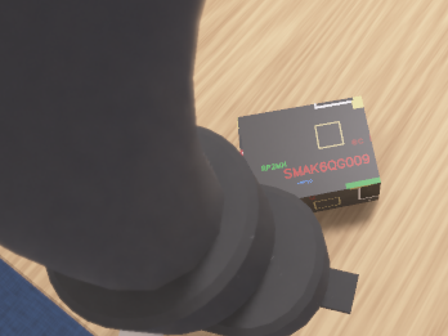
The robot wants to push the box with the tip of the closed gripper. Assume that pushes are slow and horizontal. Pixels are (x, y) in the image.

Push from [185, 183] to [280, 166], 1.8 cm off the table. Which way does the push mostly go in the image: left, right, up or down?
right

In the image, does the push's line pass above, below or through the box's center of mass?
Through it

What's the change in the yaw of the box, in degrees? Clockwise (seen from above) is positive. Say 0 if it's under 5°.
0
